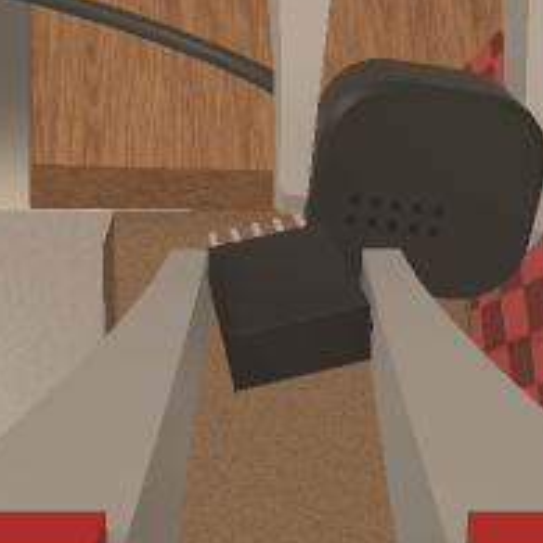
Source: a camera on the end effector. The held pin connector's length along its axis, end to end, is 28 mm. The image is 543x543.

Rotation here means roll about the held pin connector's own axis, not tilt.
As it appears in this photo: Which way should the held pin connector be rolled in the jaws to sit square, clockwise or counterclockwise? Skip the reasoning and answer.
Clockwise
